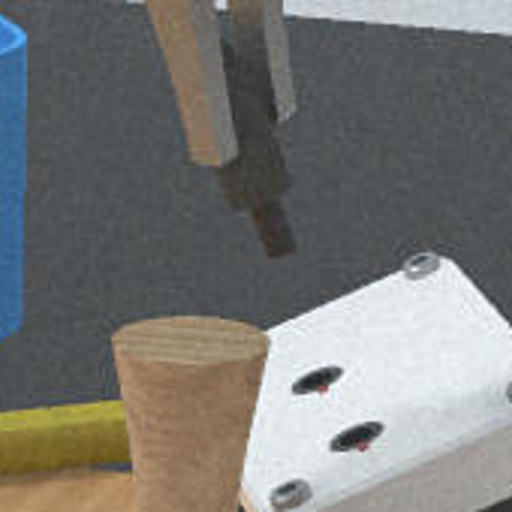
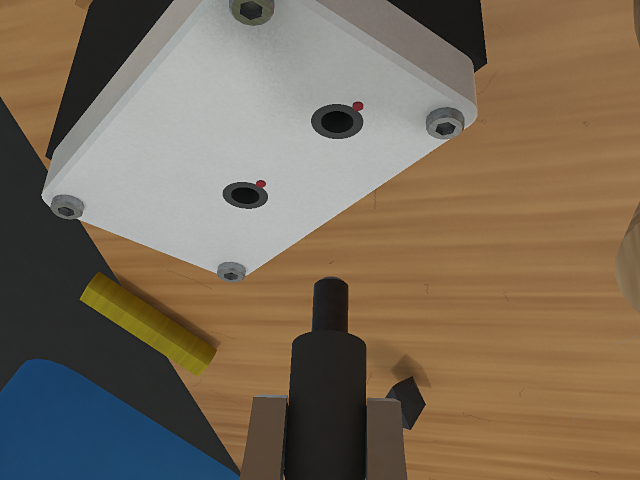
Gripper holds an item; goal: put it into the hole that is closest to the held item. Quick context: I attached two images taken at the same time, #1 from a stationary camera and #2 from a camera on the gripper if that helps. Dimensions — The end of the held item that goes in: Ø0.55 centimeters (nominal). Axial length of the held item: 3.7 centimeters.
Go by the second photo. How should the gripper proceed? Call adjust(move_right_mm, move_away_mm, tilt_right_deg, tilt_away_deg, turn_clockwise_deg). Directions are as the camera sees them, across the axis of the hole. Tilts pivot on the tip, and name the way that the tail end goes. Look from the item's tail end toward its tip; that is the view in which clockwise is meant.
adjust(0.1, 0.0, 0, 0, 0)
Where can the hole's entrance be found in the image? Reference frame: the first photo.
[356, 437]
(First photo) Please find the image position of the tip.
[284, 254]
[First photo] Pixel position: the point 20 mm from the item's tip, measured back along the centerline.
[241, 143]
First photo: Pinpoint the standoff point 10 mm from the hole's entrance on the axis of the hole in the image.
[334, 382]
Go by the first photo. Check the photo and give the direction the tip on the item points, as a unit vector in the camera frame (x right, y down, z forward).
[0.34, 0.92, 0.19]
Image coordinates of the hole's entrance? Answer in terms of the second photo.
[337, 122]
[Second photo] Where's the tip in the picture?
[331, 282]
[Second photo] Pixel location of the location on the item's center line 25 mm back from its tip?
[325, 438]
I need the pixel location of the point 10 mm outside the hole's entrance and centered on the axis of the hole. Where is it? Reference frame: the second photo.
[335, 165]
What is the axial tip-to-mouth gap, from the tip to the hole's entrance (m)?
0.0333 m
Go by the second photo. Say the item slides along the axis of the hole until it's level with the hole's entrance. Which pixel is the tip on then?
[336, 121]
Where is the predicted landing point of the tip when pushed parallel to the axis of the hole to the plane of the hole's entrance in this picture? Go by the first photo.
[356, 436]
